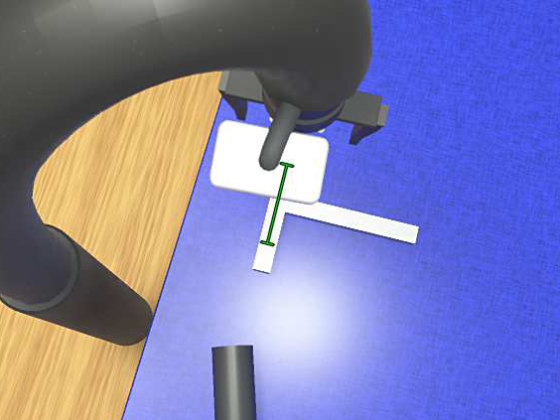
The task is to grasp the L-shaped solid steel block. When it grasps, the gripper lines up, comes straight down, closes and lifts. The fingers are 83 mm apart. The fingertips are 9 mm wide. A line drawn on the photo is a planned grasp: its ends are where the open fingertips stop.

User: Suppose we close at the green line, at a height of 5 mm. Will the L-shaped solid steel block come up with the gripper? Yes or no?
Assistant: No
